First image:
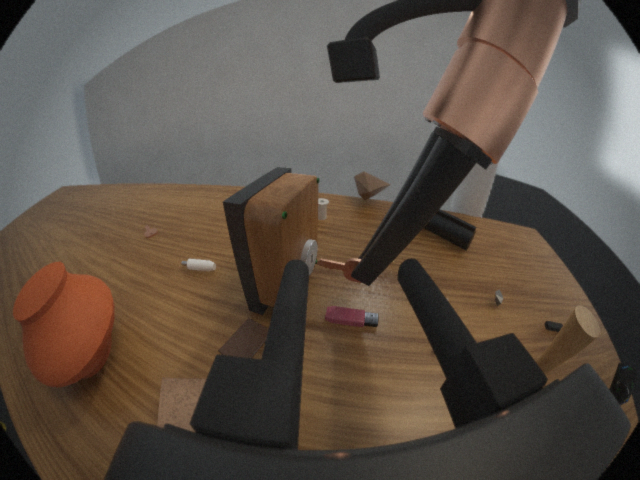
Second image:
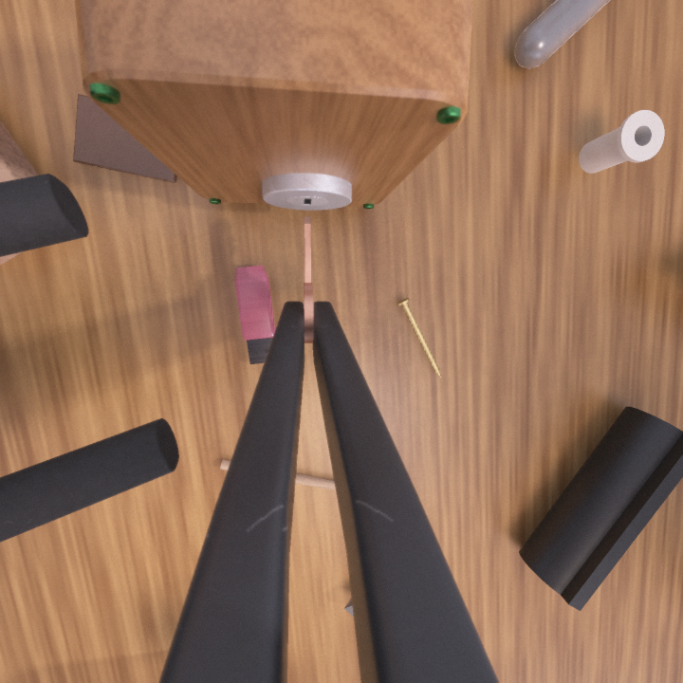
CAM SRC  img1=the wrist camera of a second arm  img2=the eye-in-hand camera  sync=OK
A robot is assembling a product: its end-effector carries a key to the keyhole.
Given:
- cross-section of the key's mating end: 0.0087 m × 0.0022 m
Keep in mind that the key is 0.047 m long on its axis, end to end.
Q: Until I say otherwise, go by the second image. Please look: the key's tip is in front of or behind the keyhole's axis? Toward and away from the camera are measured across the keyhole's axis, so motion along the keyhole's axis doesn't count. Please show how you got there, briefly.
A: The second image: tip at (307, 217), keyhole at (307, 201)
The first image: tip at (317, 262), keyhole at (311, 258)
Let g be the gap along the axis, d the offset away from the second image's camera, and s the offset to the right in the second image
s ≈ -0.2 mm
In the second image it looks 5.5 mm out along the axis: 0.98 g + 0.21 d = 5.5
In the first image it looks 2.2 mm across the axis (down is positive): 0.75 d - 0.66 s = 2.2
Solving: g = 5.0 mm, d = 2.8 mm
Final answer: behind
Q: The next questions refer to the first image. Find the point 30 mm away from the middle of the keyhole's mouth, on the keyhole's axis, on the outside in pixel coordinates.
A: (346, 265)
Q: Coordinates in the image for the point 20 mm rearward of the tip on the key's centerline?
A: (340, 267)
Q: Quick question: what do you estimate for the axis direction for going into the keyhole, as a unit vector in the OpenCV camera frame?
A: [-0.95, -0.18, 0.24]
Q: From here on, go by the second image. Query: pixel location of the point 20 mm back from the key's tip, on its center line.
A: (307, 272)
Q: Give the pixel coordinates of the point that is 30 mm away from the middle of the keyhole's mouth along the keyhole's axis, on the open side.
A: (308, 285)
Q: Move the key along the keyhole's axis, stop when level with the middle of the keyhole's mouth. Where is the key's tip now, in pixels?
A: (307, 203)
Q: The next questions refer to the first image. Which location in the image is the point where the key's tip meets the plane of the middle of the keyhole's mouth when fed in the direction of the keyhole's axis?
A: (311, 261)
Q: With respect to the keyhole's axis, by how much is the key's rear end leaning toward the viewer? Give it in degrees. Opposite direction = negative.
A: 0
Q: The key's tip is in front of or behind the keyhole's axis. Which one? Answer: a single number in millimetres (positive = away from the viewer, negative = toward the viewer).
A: +1.8
